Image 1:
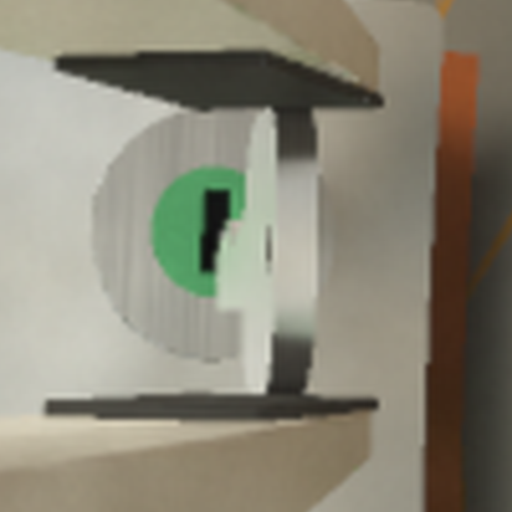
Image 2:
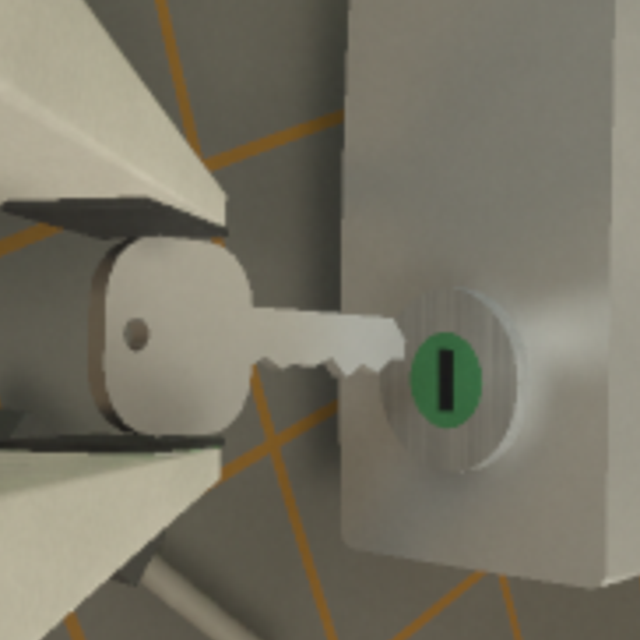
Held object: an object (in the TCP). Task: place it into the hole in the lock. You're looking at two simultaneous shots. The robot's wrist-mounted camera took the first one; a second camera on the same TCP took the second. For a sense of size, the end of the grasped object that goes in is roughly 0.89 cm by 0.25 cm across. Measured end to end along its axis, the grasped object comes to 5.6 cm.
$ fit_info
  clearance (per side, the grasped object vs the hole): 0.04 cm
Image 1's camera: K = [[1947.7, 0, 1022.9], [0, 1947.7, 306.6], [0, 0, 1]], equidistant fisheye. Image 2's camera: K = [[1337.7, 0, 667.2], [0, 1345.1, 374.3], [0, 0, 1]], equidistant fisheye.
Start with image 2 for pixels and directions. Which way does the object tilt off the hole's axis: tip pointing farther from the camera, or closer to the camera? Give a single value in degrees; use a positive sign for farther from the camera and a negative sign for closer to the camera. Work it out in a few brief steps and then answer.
If it were straight, the object would be seen about 43° from end-on
It's seen about 41° from end-on
Its back end leans 43 - 41 = 2° closer to the camera, so its tip points farther from the camera
So: 2
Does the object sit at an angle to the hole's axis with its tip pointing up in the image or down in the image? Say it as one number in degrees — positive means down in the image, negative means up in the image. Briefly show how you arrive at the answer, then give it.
Tip at (398, 349)
50 mm back along its center line: (134, 335)
If it were straight, that would be at (124, 359)
The difference has a component of 23.5 px up in the image
At about 8.31 px/mm, that's 23.5 / 8.31 = 2.8 mm
Its back end leans asin(2.8 / 50) = 3° that way, so its tip points down in the image
So: 3
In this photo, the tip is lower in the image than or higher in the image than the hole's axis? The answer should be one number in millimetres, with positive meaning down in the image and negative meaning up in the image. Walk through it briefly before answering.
Tip at (398, 349), hole at (445, 380)
Gap along the axis ≈ 10.4 mm
Pushed straight in, it lands at (444, 348)
Its miss has a component of 32.4 px up in the image
Scale that way ≈ 6.5 px/mm
Offset = 32.4 / 6.5 = 5.0 mm
So: -5.0
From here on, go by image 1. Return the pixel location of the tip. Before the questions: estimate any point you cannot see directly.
(227, 268)
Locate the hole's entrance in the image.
(214, 231)
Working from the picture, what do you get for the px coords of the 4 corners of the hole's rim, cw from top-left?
(203, 187), (231, 190), (226, 275), (198, 273)
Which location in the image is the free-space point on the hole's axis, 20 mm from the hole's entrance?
(241, 211)
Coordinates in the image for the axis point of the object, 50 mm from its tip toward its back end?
(286, 249)
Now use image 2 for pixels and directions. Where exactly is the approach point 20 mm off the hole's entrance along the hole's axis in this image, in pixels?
(354, 386)
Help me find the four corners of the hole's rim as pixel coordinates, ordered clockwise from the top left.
(437, 348), (453, 349), (453, 412), (437, 411)
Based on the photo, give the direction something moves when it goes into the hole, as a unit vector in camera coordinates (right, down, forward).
[0.52, -0.04, 0.85]
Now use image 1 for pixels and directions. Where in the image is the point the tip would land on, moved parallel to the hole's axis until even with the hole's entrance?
(214, 276)
